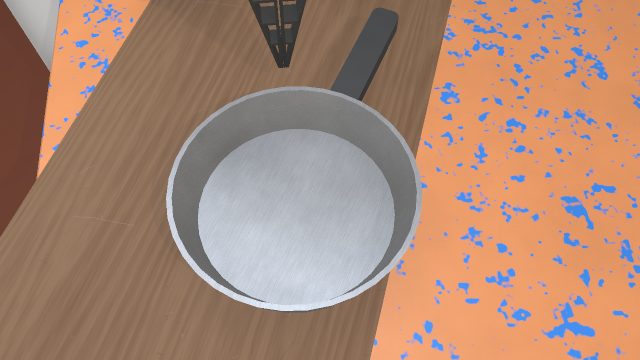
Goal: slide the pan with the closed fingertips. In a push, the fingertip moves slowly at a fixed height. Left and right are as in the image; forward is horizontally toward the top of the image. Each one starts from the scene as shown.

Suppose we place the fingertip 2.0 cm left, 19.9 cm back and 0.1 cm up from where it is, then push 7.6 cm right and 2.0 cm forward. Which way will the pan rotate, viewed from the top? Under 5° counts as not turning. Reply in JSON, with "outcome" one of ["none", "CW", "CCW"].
{"outcome": "CCW"}

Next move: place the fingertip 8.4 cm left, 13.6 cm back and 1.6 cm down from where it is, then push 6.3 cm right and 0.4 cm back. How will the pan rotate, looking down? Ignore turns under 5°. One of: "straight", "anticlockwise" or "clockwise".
anticlockwise

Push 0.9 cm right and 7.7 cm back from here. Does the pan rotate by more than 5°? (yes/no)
no
